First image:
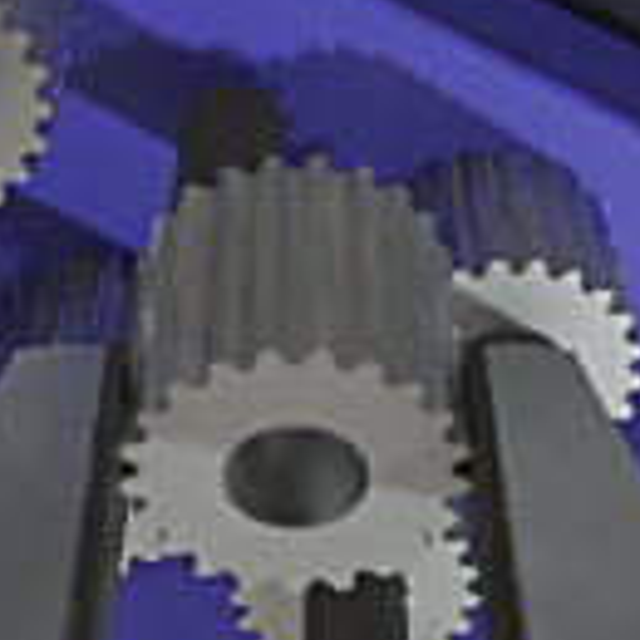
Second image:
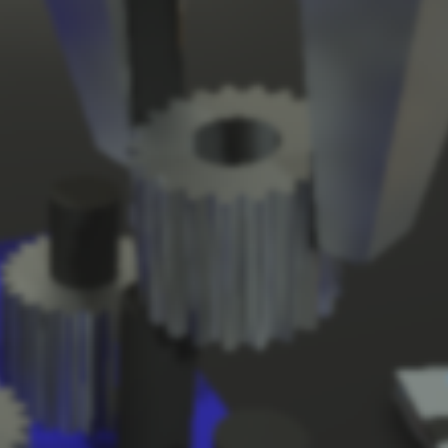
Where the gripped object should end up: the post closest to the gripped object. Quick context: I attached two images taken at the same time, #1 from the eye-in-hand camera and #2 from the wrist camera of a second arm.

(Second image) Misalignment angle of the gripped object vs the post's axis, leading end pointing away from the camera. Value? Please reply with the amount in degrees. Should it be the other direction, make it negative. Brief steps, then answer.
If it were straight, the gripped object would be seen about 59° from end-on
It's seen about 52° from end-on
Its tail end leans 59 - 52 = 7° towards the camera, so its leading end points away from the camera
Answer: +7
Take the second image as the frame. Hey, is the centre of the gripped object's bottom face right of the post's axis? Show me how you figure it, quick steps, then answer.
Leading end at (237, 285), post at (160, 297)
Gap along the axis ≈ 2.0 mm
Pushed straight on, it lands at (236, 299)
Its miss has a component of 75.4 px right
Scale that way ≈ 7.72 px/mm
Offset = 75.4 / 7.72 = 9.8 mm
Answer: Yes
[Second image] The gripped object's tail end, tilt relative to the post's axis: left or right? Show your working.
Leading end at (237, 285)
20 mm back along its center line: (234, 157)
If it were straight, that would be at (248, 147)
The difference has a component of 13.1 px left
At about 8.33 px/mm, that's 13.1 / 8.33 = 1.6 mm
Its tail end leans asin(1.6 / 20) = 5° that way, so its leading end points right
Answer: Left
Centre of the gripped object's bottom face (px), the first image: (295, 276)
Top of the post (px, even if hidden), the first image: (212, 327)
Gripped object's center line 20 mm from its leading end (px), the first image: (295, 454)
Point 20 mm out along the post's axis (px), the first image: (197, 477)
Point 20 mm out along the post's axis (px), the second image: (167, 161)
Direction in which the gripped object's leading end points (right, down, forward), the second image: [0.15, 0.77, 0.62]
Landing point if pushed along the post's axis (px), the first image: (295, 263)
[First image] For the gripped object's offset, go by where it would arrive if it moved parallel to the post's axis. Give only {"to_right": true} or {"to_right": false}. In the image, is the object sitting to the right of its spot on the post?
{"to_right": true}
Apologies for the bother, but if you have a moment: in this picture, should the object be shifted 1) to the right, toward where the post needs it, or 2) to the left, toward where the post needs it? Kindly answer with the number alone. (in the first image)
2
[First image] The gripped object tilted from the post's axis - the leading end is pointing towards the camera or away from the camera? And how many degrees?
Towards, 8°
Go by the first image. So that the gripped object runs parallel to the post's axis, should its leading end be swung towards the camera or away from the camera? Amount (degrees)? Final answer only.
Away, 8°
